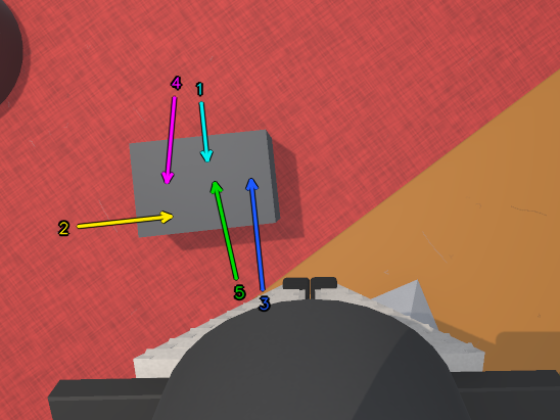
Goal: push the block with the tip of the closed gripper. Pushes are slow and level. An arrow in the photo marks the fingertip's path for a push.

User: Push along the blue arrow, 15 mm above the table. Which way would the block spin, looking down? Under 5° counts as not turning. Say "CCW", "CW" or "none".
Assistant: CCW

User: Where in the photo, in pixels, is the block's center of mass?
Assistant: [210, 183]

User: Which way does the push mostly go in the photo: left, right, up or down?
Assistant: up

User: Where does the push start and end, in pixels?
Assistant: From [262, 289] to [251, 180]
